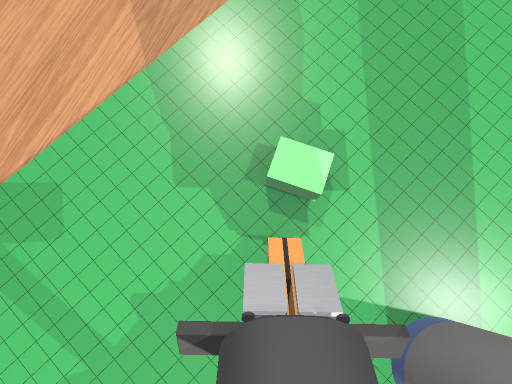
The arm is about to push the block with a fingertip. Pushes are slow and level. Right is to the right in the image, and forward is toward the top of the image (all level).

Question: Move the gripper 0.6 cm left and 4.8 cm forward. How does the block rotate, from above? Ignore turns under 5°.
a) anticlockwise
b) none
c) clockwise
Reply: c

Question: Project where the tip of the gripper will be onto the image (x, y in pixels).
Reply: (271, 162)

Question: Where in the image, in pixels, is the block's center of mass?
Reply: (298, 169)

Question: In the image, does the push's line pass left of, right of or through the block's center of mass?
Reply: Left of it

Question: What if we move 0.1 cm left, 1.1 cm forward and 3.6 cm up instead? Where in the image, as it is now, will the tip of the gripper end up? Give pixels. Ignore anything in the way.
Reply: (288, 219)

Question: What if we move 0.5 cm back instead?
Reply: (283, 260)
